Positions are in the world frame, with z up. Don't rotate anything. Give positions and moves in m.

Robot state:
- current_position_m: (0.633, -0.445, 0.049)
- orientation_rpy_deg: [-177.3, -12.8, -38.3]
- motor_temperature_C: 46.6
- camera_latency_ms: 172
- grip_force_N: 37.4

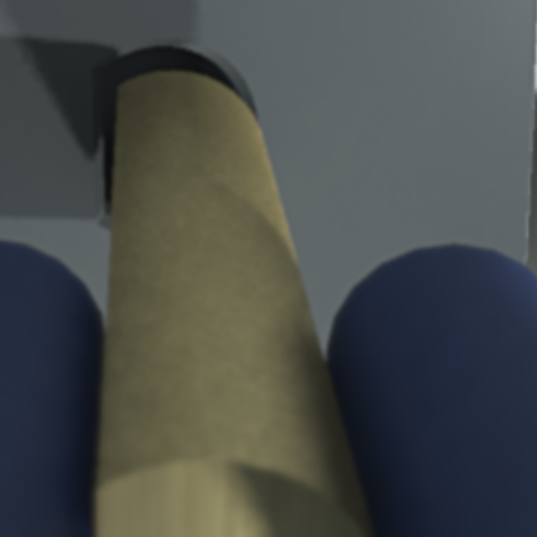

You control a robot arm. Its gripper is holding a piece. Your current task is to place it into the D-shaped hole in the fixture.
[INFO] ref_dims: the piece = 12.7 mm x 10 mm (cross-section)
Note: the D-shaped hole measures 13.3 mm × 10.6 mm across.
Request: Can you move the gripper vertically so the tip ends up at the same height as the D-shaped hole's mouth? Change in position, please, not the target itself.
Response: (0.000, 0.000, -0.003)
